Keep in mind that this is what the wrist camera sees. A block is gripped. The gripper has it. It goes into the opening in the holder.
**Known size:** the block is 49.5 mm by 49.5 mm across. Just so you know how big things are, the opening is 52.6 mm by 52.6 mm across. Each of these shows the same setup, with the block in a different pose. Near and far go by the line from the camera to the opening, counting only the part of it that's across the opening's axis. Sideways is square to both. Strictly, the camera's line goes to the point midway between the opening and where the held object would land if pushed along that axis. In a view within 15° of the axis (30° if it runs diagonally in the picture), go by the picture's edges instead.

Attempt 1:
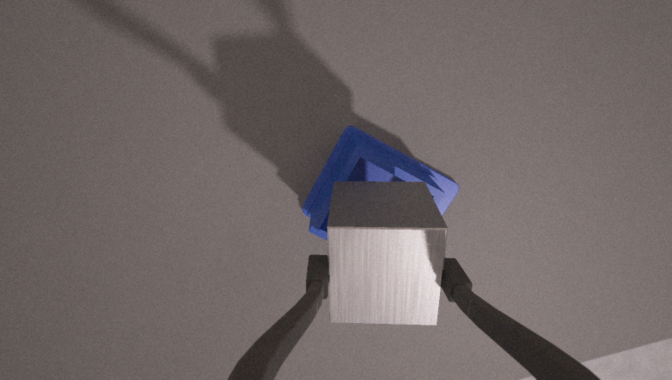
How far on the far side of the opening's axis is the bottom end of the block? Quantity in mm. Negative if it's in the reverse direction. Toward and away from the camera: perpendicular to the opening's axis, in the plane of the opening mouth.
-2.6

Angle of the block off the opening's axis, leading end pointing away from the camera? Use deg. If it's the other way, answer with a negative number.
-2.6

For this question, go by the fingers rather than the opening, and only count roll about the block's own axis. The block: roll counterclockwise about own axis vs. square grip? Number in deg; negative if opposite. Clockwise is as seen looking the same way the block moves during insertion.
2.6
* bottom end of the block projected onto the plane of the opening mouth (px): [373, 209]

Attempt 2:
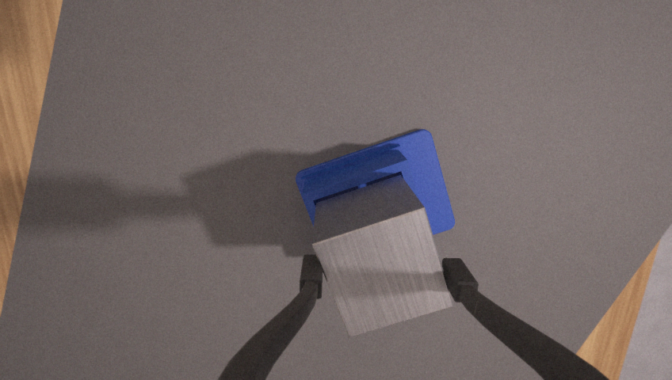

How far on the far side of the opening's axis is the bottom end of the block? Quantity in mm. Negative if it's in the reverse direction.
-0.8

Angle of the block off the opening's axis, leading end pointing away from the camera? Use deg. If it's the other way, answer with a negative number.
0.5

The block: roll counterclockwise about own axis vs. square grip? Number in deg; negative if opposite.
20.9
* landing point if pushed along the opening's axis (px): [370, 225]

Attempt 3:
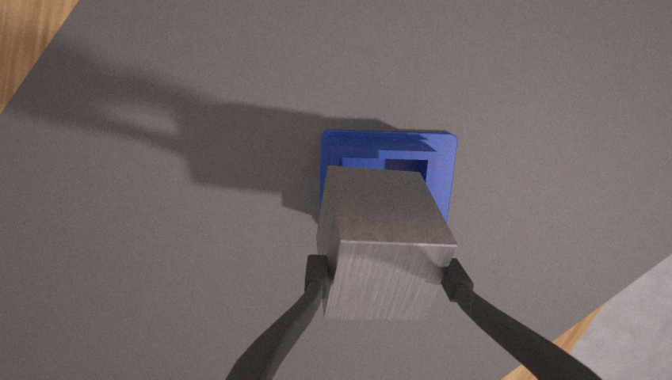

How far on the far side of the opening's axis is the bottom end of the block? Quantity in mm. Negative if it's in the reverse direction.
-7.6

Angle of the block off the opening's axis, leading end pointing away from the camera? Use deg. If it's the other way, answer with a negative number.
-19.0

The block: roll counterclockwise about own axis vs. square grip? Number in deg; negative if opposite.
-6.6
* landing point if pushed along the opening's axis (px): [362, 194]

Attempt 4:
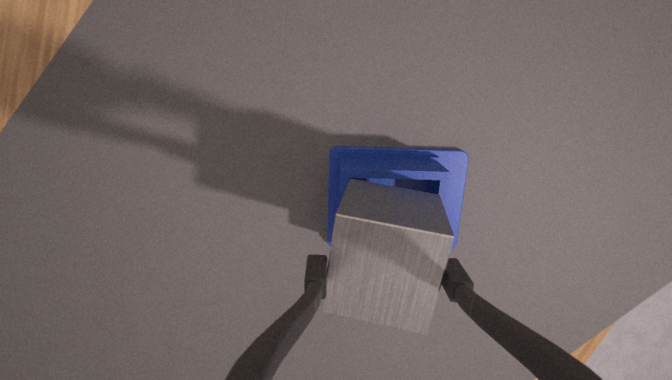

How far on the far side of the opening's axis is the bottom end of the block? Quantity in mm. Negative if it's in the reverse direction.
-2.1

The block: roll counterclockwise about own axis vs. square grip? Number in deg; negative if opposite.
-6.5
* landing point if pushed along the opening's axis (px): [383, 220]

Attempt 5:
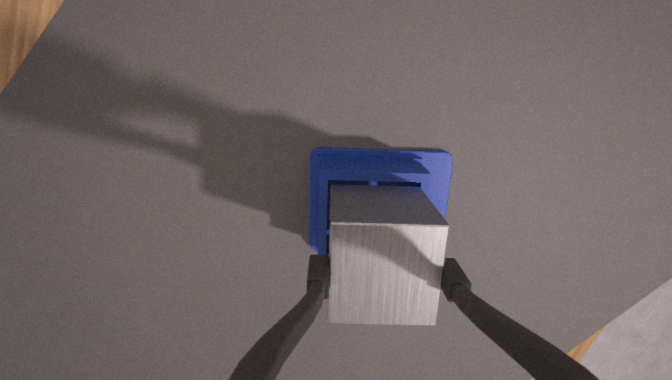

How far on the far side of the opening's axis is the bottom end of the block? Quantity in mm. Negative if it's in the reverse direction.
0.0

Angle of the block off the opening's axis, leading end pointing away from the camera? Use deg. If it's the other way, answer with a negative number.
0.0

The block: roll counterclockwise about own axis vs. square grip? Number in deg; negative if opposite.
0.0
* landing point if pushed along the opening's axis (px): [371, 224]

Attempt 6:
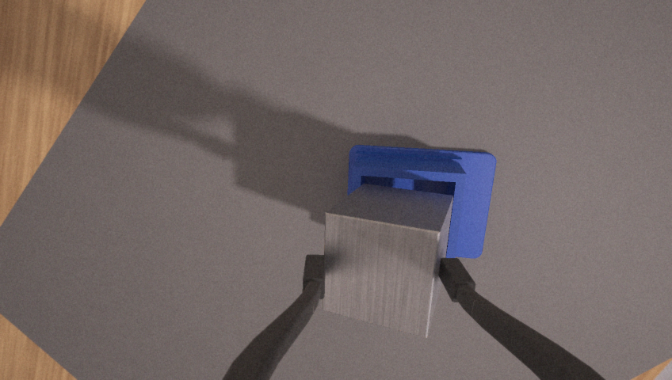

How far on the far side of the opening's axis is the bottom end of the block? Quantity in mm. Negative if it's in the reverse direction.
2.5

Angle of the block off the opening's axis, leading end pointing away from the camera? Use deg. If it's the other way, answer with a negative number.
1.8

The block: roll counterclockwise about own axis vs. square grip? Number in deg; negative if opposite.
-0.2
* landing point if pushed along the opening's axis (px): [403, 226]

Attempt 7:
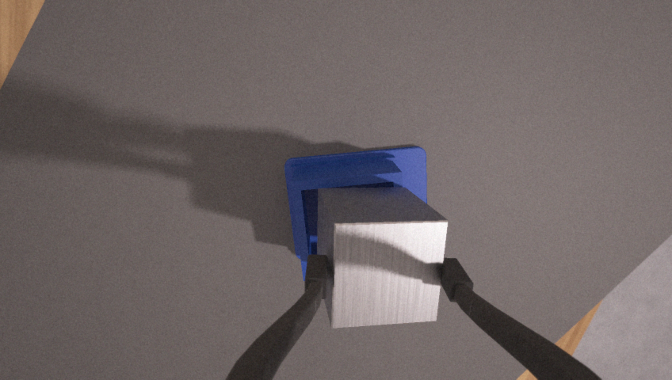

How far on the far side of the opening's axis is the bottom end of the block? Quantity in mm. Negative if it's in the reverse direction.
-0.2

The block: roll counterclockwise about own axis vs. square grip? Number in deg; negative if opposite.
0.2
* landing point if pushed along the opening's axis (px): [359, 226]
